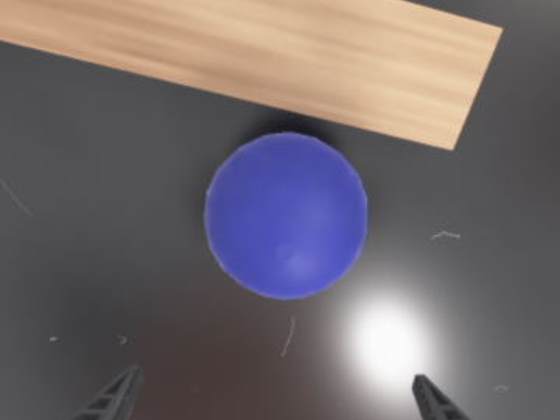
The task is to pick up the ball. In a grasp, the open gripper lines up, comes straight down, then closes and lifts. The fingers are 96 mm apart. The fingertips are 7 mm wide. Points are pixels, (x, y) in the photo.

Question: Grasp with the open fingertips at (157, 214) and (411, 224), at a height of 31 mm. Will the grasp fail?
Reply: No
